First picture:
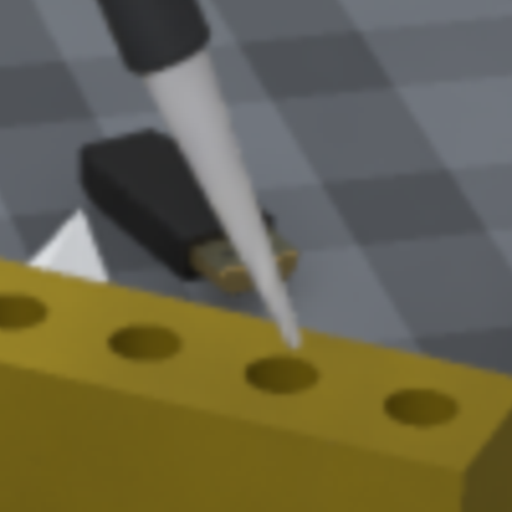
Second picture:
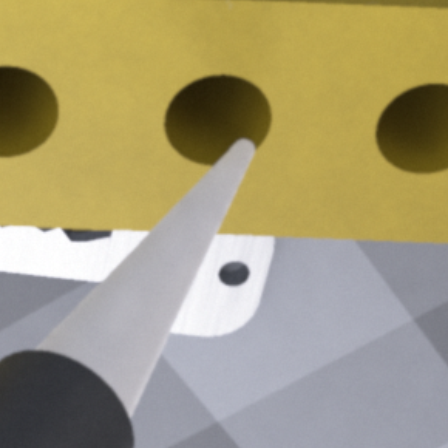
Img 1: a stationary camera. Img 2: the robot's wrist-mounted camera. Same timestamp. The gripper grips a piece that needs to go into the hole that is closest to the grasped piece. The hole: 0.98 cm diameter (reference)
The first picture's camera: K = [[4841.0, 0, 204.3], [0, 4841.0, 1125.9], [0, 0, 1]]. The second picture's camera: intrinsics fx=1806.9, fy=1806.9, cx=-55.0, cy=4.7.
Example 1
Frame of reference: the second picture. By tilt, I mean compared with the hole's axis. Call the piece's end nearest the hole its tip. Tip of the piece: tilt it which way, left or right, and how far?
25° to the left
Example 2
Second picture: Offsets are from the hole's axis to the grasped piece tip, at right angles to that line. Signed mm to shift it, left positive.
2 mm
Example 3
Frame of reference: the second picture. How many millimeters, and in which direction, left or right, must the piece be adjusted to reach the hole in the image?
2 mm, left
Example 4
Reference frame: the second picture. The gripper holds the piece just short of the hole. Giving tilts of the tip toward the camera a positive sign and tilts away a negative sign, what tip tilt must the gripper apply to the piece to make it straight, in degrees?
+10°
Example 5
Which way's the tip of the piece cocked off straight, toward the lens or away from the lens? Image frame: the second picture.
Away
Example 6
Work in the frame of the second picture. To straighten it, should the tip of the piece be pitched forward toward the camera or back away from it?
The tip should be pitched forward toward the camera.
